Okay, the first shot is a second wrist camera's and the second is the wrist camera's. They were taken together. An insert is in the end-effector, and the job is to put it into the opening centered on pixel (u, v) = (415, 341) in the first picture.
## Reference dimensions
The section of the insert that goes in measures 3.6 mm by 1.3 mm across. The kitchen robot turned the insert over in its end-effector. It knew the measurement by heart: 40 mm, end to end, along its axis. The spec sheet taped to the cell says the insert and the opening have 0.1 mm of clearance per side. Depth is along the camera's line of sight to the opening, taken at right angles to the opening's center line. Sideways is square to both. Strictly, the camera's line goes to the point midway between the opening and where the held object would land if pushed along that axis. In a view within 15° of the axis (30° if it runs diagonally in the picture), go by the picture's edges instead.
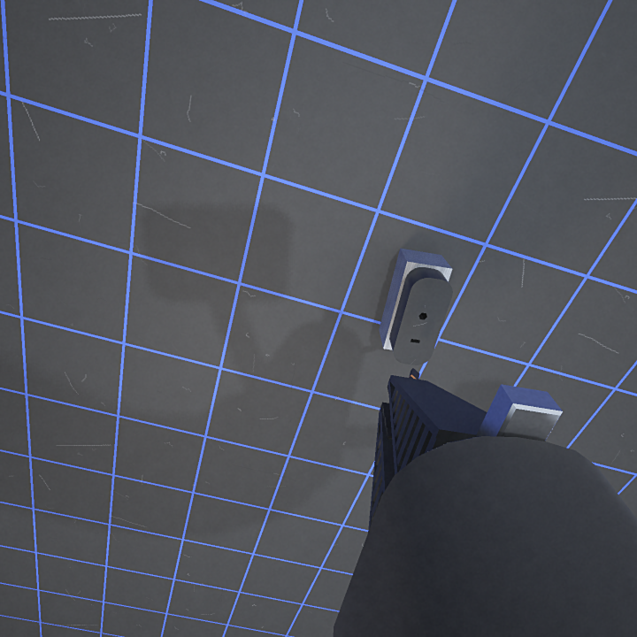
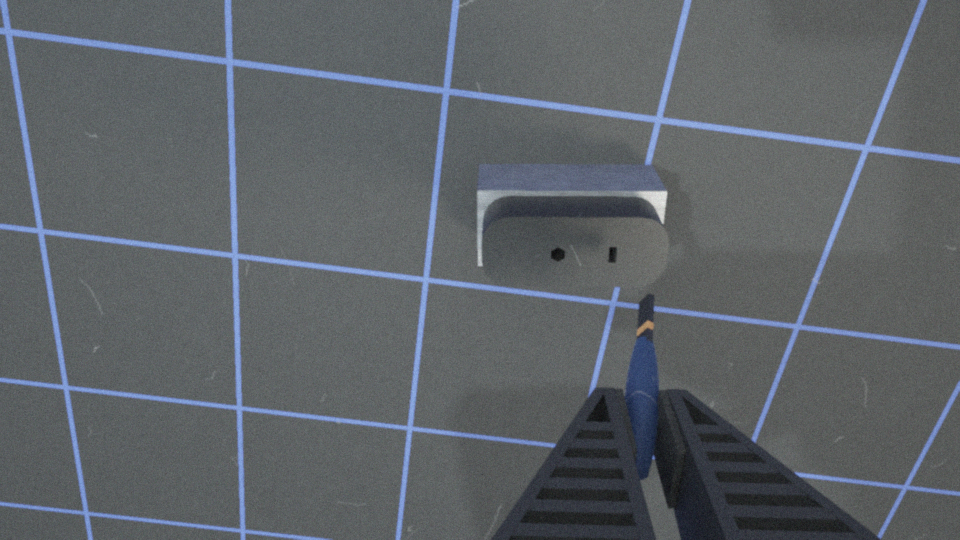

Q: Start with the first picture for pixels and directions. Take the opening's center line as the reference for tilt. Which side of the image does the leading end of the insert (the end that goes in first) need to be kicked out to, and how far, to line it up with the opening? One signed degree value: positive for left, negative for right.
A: 10.8°
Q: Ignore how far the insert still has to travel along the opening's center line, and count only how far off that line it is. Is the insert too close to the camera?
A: No.
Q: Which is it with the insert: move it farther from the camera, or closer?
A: Move it closer to the camera, 3 mm.
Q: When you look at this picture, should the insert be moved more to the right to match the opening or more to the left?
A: right
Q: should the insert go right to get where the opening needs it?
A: yes
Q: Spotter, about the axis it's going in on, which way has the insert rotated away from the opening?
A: Clockwise
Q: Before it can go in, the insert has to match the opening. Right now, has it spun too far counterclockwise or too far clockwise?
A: clockwise
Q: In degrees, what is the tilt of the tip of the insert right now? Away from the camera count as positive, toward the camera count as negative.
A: +18.4°
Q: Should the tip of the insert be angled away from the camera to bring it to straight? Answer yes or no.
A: no
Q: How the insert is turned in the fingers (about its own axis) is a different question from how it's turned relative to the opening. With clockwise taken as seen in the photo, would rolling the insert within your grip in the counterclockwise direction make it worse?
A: No
